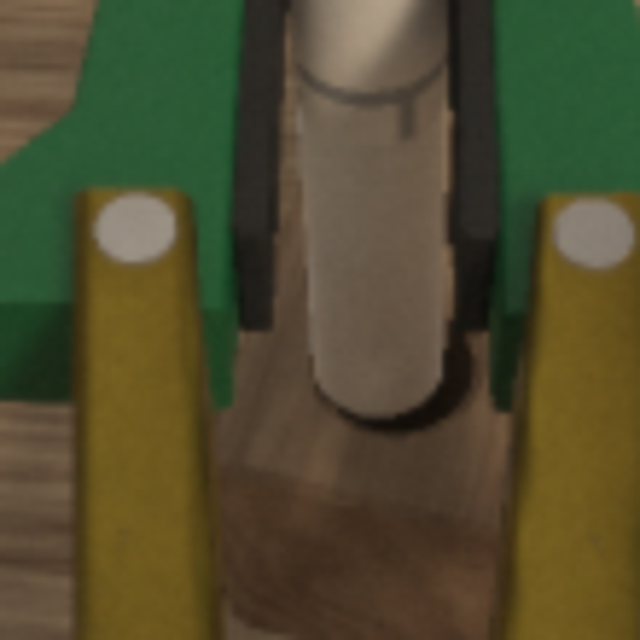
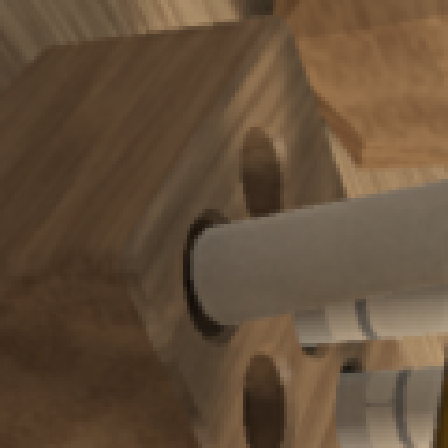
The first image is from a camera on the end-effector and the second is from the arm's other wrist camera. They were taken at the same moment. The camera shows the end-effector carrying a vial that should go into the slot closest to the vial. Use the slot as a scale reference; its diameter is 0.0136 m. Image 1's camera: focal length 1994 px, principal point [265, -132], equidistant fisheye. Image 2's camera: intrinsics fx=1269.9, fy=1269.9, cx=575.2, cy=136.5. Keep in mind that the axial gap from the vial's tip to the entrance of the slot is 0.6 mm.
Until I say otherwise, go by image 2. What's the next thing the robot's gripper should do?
Tilt the vial's tail end 5 degrees toward the bottom of the picture and 2 degrees toward the viewer, pivoting on its tip. Move the vial 2.1 mm away from the viewer. Then push it straight in.
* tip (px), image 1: [378, 369]
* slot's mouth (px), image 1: [396, 359]
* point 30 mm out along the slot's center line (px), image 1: [405, 160]
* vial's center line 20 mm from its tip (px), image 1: [375, 224]
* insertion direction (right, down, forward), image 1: [0.03, 0.69, 0.72]
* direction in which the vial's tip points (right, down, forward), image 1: [0.06, 0.76, 0.65]
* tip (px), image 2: [212, 277]
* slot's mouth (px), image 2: [216, 277]
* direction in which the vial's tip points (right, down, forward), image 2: [-0.97, 0.20, 0.12]
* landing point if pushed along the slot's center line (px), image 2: [207, 278]
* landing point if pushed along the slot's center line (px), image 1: [378, 372]
